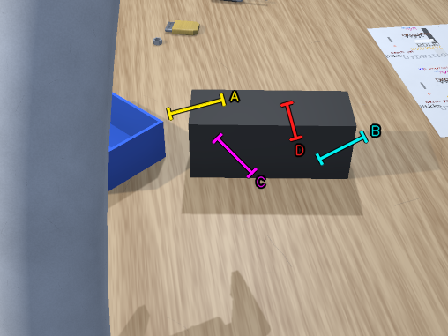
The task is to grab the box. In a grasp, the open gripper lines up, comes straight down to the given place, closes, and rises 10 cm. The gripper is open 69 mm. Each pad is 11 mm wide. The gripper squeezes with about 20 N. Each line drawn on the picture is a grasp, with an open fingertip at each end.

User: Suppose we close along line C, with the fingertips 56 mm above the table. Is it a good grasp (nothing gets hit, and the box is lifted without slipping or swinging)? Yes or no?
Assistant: No
